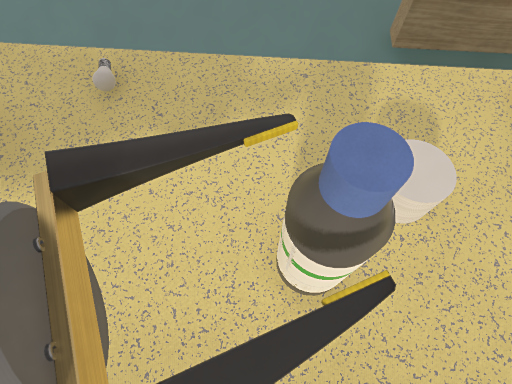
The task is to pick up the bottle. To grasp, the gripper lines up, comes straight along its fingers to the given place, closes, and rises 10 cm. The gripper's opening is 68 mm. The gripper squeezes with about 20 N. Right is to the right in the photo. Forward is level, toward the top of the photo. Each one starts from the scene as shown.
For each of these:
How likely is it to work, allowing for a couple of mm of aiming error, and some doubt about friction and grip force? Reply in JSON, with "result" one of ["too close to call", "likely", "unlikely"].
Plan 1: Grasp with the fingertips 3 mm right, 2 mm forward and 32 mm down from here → {"result": "likely"}
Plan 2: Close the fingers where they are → {"result": "unlikely"}
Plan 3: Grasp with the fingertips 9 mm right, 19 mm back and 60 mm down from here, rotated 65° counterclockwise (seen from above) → {"result": "unlikely"}
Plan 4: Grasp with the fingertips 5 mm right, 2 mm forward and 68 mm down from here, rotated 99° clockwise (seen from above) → {"result": "likely"}
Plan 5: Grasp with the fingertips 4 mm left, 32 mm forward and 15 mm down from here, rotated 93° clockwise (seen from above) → {"result": "unlikely"}
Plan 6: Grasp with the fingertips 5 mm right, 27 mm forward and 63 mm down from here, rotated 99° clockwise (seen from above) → {"result": "unlikely"}
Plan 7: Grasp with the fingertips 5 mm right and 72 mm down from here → {"result": "likely"}
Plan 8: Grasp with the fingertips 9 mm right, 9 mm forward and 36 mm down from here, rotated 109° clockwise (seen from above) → {"result": "likely"}
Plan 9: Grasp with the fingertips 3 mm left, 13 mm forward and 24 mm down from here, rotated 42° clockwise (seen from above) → {"result": "too close to call"}
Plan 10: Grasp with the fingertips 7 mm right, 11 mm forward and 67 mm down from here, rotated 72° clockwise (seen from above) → {"result": "likely"}
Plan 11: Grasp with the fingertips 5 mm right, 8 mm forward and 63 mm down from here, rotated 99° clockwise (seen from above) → {"result": "likely"}
